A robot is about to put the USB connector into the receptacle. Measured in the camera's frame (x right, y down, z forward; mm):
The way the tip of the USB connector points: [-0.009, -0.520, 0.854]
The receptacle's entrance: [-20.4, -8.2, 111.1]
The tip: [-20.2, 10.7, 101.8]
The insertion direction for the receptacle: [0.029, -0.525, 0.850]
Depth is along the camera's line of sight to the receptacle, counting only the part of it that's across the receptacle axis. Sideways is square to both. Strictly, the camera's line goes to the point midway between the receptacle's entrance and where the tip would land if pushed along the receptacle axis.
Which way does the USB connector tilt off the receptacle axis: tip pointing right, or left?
left
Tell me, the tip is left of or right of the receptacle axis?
right
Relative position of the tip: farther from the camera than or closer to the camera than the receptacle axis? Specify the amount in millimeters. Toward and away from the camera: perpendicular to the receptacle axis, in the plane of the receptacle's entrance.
farther, 10.1 mm
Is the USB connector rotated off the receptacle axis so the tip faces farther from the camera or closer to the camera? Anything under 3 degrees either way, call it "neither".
neither
